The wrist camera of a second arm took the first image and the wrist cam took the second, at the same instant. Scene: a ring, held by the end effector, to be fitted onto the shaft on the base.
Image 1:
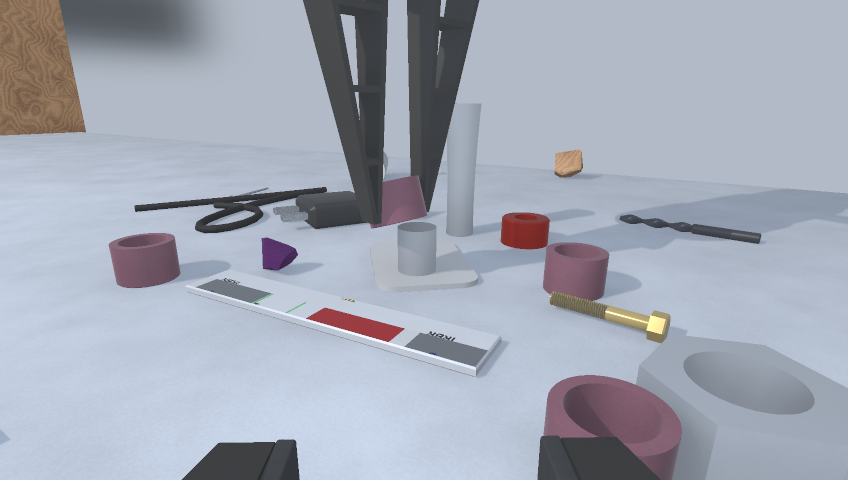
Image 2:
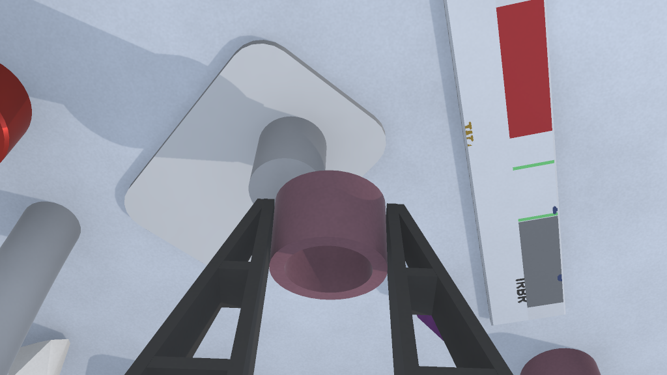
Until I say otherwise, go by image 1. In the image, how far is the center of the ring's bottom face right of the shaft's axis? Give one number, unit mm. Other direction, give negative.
-8

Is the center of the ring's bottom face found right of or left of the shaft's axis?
left

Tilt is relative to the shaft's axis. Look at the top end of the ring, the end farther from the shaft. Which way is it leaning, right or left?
Left

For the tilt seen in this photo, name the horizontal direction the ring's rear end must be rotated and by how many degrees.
Right, 13°

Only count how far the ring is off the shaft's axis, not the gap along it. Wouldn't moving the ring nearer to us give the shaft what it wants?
No

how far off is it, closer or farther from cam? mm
closer, 7 mm

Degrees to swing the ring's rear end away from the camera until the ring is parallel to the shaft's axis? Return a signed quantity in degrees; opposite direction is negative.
-13

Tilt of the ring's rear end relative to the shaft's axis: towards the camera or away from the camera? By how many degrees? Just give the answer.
away, 13°
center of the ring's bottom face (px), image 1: (399, 222)
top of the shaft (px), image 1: (417, 226)
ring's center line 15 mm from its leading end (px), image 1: (391, 189)
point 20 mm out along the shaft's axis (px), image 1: (417, 184)
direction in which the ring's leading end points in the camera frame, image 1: [0.22, 0.97, 0.09]
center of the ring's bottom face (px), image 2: (330, 204)
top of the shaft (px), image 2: (286, 190)
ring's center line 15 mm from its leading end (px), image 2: (328, 257)
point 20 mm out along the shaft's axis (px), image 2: (279, 241)
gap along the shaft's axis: 4 mm
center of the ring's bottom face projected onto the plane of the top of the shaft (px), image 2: (330, 195)
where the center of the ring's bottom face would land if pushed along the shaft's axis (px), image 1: (399, 230)
